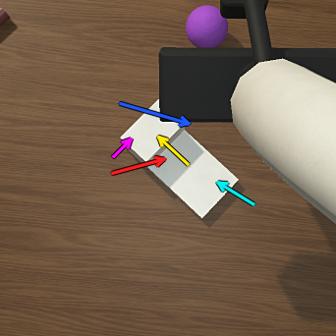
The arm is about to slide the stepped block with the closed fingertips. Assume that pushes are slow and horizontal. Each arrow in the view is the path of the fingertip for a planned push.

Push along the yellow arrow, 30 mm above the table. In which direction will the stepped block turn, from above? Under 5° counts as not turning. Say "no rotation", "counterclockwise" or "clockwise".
no rotation
